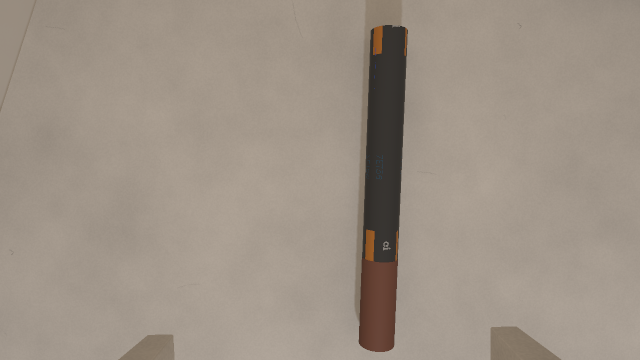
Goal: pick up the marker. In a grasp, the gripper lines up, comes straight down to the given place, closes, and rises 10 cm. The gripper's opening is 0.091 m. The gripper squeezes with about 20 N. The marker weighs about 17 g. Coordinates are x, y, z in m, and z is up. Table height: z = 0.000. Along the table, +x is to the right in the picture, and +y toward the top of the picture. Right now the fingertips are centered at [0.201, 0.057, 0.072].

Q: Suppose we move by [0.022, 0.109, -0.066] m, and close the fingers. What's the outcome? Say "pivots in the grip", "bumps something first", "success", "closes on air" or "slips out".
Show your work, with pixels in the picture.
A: Open fingertips: [277, 43] and [483, 36]
Their height above the table: 0.006 m
Way in: clear.
The fingers overlap it by 0.011 m from their tips.
Width at the pads: 0.015 m
Once gripped, the pads press on it head-on.
Weight: about 17 g
Center of mass: [382, 192], 0.067 m horizontally from the middle of where it's gripped
The pads can hold that.
Answer: success
